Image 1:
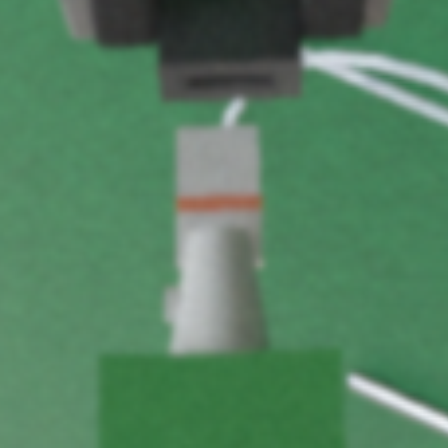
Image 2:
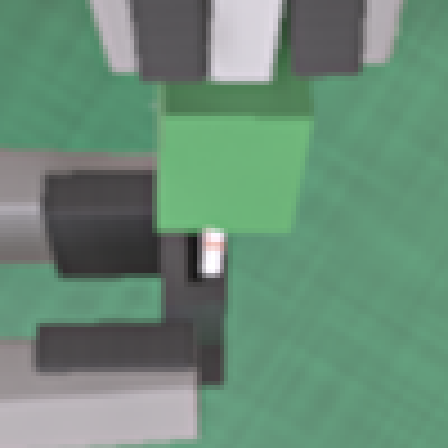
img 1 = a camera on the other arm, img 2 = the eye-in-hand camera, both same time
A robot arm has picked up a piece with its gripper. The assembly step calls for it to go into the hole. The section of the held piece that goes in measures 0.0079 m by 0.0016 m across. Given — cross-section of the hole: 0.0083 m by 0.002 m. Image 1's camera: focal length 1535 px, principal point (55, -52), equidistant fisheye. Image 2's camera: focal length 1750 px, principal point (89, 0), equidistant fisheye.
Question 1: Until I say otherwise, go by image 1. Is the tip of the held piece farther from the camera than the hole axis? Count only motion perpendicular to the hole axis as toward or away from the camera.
yes
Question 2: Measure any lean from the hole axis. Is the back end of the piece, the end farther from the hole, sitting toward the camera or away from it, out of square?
Away from it
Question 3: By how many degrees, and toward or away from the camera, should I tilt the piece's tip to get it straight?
3 degrees, away from the camera.
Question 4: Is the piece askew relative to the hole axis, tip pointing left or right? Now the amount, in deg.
0°
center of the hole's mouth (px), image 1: (231, 82)
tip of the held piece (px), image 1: (217, 129)
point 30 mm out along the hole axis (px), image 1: (239, 379)
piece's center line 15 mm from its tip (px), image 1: (220, 277)
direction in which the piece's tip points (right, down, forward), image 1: [0.02, -0.86, 0.51]
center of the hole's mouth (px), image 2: (194, 248)
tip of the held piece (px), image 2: (210, 244)
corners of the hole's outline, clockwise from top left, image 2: (185, 217), (202, 217), (202, 281), (185, 281)
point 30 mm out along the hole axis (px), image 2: (192, 118)
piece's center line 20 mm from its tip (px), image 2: (220, 159)
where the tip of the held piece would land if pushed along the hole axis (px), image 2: (209, 260)
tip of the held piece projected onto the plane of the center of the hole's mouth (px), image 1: (216, 91)
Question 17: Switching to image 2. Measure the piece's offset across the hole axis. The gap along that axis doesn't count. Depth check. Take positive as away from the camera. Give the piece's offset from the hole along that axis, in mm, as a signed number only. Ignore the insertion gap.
-1.5
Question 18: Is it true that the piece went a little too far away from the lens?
No
